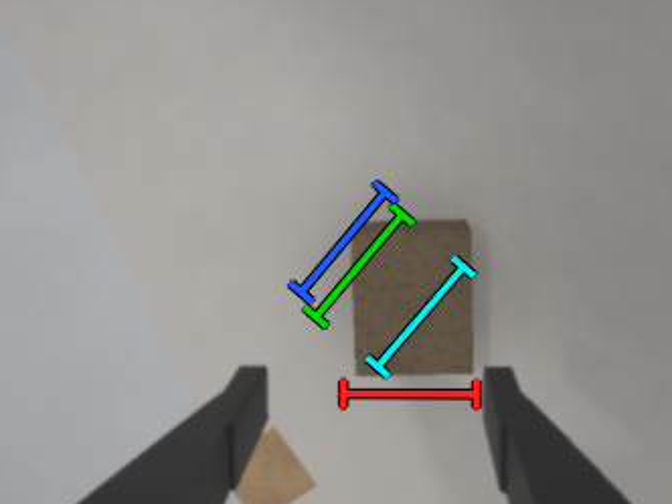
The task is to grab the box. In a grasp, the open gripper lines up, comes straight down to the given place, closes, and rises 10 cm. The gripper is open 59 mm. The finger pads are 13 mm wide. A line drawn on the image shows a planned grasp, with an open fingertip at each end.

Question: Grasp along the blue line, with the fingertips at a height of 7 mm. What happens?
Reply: It slips out as the fingers close.
